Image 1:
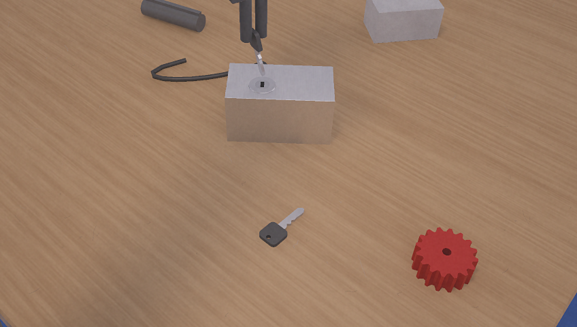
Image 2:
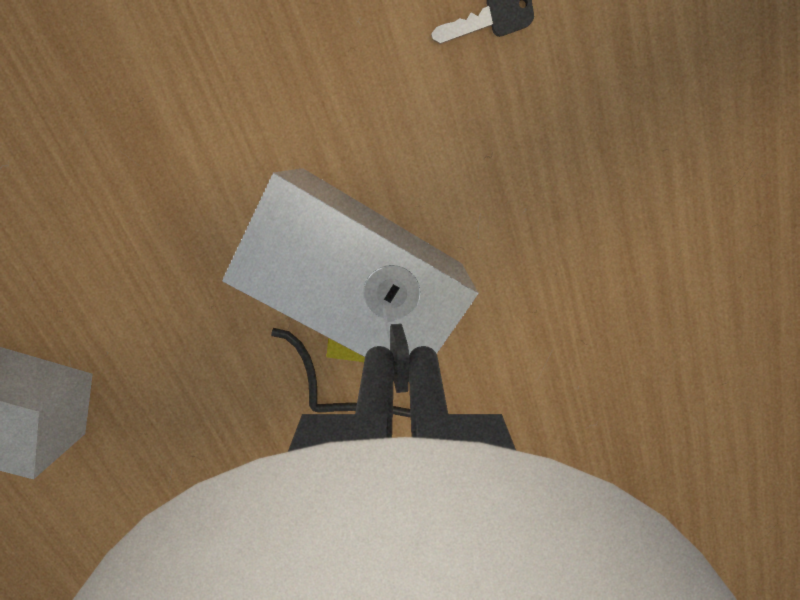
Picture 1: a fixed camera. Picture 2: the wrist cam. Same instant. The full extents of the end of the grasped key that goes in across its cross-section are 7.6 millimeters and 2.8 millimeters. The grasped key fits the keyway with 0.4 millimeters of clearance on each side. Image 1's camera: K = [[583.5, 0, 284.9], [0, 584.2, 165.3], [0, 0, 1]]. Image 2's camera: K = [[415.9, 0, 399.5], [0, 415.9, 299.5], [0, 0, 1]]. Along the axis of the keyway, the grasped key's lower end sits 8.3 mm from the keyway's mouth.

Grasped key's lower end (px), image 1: (263, 75)
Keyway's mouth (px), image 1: (262, 84)
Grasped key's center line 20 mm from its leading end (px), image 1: (258, 56)
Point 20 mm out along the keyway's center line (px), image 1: (262, 66)
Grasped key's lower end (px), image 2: (386, 305)
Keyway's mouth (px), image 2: (391, 293)
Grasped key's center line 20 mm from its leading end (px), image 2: (392, 330)
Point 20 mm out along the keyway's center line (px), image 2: (390, 309)
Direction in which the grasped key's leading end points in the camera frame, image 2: [-0.15, -0.46, 0.88]
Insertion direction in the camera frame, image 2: [0.00, -0.33, 0.94]
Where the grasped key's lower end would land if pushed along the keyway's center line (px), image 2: (386, 299)
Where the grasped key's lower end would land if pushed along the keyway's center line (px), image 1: (263, 82)
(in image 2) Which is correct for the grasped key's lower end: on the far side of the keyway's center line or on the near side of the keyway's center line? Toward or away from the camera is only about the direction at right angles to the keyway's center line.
Far side
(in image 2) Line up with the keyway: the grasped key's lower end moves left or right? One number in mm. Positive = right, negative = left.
+2.1
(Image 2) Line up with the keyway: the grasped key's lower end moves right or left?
Right
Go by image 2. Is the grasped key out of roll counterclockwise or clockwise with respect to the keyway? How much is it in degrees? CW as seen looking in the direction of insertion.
30.8 deg counterclockwise
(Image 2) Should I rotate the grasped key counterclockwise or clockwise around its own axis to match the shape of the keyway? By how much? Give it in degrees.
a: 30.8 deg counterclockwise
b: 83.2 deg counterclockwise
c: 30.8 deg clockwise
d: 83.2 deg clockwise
c
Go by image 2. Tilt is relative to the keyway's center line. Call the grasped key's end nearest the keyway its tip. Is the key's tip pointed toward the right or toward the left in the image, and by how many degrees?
Toward the left, 9.3°
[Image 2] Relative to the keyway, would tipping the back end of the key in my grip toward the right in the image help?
No
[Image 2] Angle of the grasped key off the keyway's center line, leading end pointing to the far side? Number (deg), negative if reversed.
-7.4
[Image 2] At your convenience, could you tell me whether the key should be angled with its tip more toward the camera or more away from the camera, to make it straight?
Away
